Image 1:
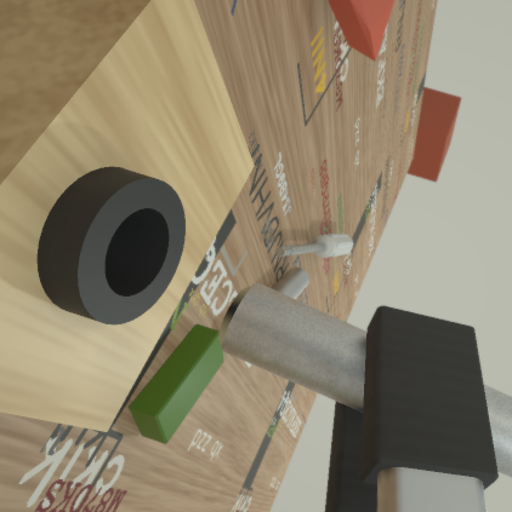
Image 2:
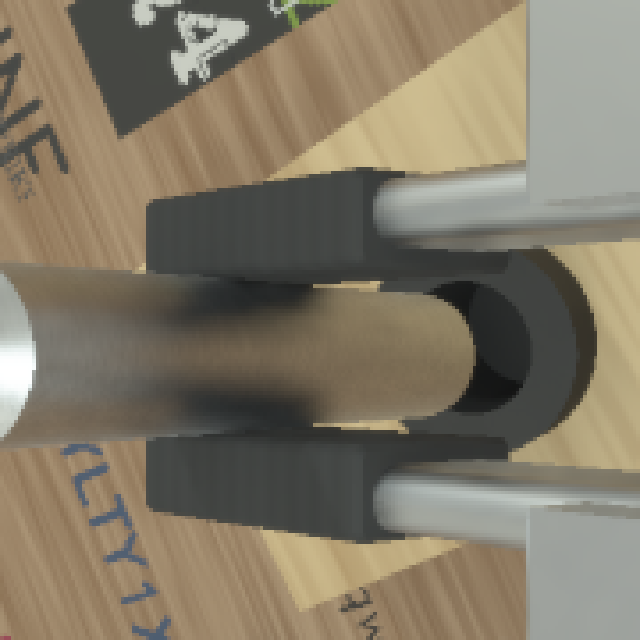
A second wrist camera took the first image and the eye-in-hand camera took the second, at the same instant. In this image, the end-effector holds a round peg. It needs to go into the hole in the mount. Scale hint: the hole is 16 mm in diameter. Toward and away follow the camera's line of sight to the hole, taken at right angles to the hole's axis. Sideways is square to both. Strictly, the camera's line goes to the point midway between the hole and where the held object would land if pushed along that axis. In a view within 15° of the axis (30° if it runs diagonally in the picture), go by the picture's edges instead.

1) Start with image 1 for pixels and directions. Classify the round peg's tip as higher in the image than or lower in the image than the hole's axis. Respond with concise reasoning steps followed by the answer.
Tip at (234, 313), hole at (139, 252)
Gap along the axis ≈ 19.8 mm
Pushed straight in, it lands at (126, 278)
Its miss has a component of 28.5 px down in the image
Scale that way ≈ 5.86 px/mm
Offset = 28.5 / 5.86 = 4.9 mm
So: Lower
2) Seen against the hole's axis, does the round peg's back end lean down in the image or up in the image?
Down
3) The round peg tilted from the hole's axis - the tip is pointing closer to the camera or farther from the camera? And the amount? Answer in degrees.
Closer, 8°
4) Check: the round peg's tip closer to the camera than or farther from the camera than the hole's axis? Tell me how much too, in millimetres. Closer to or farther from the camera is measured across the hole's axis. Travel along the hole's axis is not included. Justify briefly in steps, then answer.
Image 1: tip at (234, 313), hole at (139, 252)
Image 2: tip at (423, 355), hole at (465, 348)
Let g be the gap along the axis, d the offset away from image 1's camera, and s the offset downward in image 1
s ≈ 4.9 mm
In image 1 it looks 16.1 mm out along the axis: 0.84 g + 0.54 d - 0.02 s = 16.1
In image 2 it looks -1.0 mm across the axis (down is positive): -0.94 d - 0.35 s = -1.0
Solving: g = 19.8 mm, d = -0.8 mm
So: Closer, 0.8 mm
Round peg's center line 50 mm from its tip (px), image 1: (500, 431)
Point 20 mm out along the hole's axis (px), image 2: (387, 379)
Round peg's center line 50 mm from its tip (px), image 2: (122, 355)
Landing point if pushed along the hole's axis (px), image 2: (498, 325)
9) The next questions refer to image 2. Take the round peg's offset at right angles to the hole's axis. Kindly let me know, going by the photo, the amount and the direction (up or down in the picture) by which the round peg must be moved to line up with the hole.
Down, 1.0 mm
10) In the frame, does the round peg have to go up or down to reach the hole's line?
It has to go down in the frame.
